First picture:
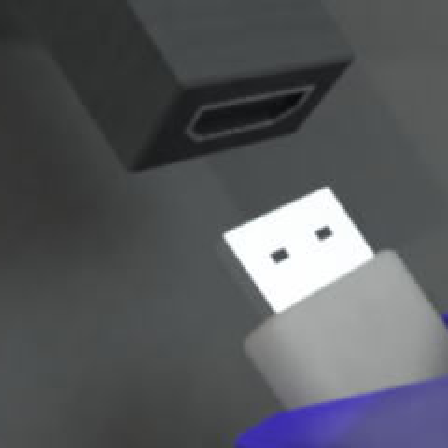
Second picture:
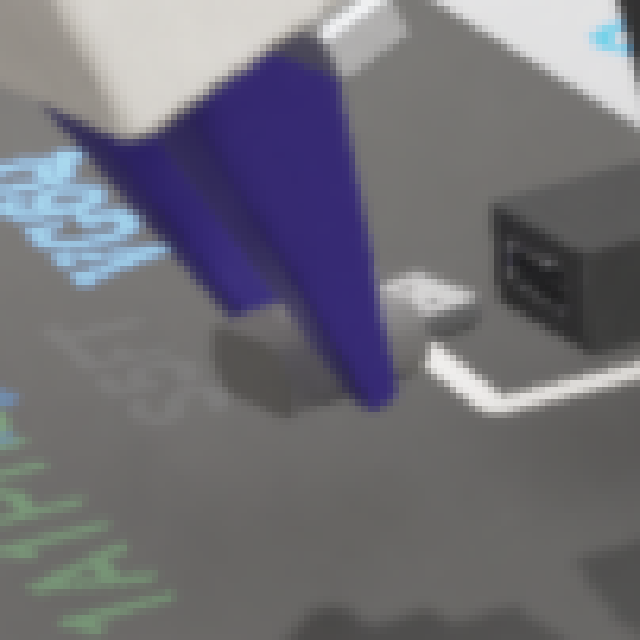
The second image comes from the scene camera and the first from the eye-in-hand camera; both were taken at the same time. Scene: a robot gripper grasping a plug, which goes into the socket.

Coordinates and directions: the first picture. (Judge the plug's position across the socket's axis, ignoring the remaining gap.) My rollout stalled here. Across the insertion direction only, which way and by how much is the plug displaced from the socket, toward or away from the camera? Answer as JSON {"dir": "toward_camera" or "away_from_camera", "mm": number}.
{"dir": "toward_camera", "mm": 1.5}
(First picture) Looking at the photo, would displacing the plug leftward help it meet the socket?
No
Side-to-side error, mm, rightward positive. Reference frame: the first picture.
-4.1 mm
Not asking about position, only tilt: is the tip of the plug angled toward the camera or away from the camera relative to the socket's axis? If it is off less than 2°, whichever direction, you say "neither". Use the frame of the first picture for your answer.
Toward
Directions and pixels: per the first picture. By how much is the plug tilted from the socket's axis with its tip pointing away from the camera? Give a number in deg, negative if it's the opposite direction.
-3.5
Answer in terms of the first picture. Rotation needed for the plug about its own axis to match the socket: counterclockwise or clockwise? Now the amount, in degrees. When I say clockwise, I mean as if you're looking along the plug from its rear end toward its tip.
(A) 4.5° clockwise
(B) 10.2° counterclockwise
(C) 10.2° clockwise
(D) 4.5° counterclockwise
A
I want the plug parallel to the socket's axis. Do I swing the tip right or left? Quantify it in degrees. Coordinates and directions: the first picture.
Right, 1.4°
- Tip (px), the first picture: (267, 218)
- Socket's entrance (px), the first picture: (248, 114)
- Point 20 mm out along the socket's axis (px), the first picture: (355, 278)
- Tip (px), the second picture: (451, 302)
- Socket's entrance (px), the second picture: (538, 278)
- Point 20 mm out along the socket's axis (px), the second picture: (399, 317)
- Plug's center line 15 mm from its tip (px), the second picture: (349, 336)
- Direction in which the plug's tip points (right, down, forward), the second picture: [0.85, -0.32, 0.42]
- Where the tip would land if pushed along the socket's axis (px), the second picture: (523, 282)
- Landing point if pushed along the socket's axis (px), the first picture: (211, 131)
